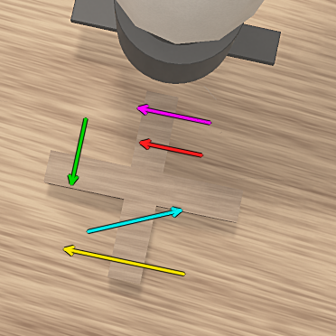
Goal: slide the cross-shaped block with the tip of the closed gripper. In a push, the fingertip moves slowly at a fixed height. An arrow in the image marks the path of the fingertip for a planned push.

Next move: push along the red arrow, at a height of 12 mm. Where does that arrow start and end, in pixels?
From (201, 155) to (141, 142)

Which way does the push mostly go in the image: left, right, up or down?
left

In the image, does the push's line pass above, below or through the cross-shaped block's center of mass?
Above it

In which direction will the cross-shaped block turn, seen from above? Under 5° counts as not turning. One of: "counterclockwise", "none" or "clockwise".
counterclockwise
